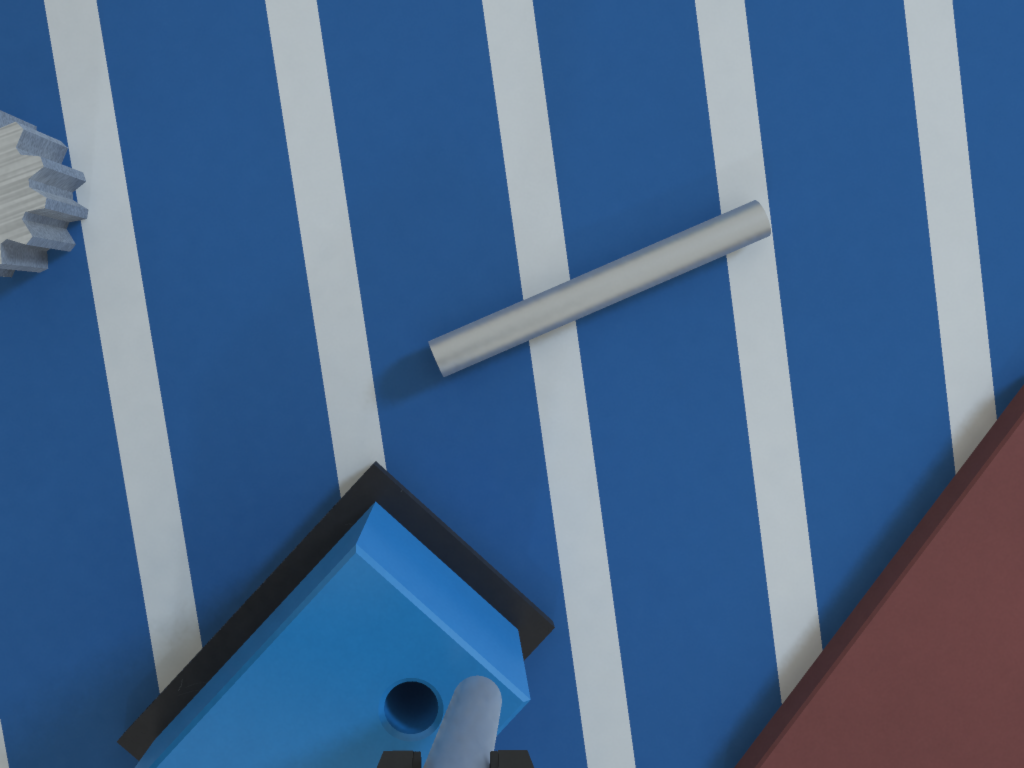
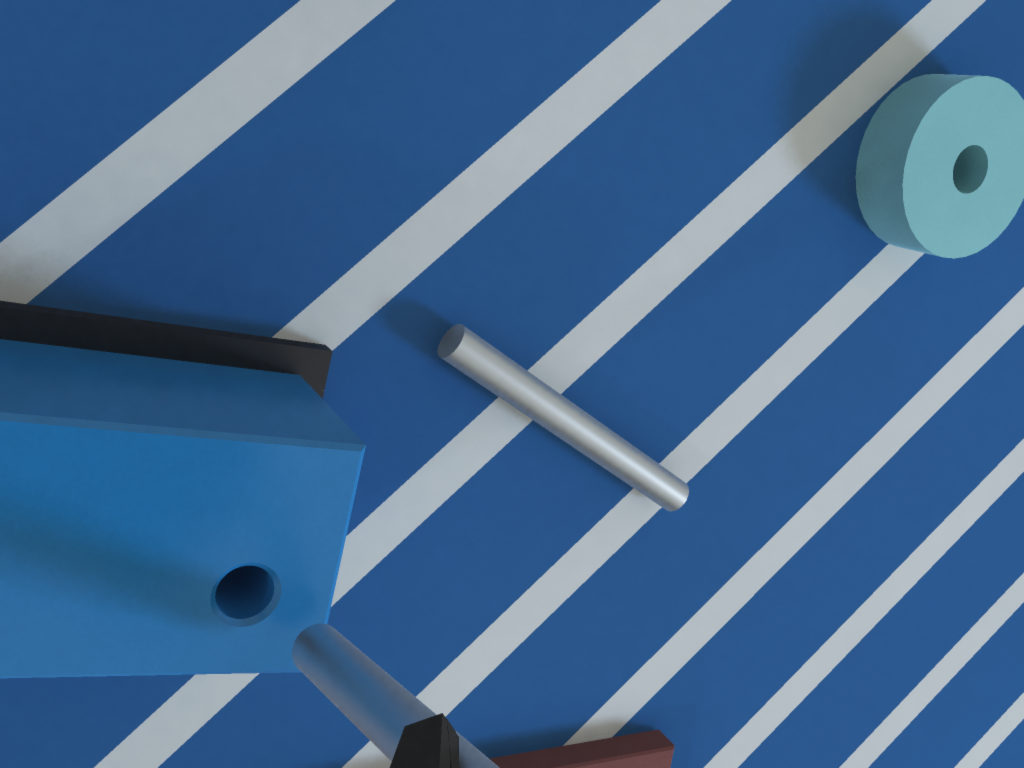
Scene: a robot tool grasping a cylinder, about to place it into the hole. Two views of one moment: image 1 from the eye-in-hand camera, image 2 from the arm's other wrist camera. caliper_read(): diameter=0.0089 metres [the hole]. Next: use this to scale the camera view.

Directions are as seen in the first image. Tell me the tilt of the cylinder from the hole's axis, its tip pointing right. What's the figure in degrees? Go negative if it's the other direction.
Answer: 5
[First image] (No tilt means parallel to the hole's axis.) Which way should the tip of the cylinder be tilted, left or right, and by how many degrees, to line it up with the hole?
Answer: Left, 5 degrees
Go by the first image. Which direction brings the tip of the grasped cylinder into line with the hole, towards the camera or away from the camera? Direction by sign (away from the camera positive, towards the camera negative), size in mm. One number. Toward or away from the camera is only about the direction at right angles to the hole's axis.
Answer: 4.3
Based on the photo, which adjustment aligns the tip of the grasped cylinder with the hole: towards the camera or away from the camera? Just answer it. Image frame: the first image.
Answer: away
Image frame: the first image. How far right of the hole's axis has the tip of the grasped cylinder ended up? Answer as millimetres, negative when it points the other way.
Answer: 10.5
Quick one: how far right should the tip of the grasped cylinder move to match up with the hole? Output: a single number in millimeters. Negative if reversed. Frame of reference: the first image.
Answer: -10.5
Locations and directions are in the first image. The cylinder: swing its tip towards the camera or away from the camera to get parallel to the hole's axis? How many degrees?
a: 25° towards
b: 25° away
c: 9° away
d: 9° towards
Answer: d
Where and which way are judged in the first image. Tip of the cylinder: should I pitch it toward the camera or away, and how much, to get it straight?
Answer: Toward, 9°
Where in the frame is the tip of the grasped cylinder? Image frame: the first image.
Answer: [477, 700]
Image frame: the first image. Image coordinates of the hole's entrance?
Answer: [410, 709]
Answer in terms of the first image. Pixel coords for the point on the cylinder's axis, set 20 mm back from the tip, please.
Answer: [469, 729]
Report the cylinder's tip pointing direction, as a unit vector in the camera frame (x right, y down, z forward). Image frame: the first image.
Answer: [0.02, 0.10, 0.99]
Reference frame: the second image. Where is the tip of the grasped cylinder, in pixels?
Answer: [316, 648]
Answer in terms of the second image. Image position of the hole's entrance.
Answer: [246, 595]
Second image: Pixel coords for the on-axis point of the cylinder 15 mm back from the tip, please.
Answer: [356, 685]
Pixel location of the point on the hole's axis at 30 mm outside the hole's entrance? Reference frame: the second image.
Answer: [298, 703]
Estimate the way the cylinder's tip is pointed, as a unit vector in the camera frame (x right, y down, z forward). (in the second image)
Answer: [-0.53, -0.13, 0.84]
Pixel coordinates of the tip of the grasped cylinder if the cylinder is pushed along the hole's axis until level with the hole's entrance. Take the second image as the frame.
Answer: [304, 626]
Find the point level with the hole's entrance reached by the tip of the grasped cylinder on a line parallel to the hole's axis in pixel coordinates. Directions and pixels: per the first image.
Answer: [476, 685]
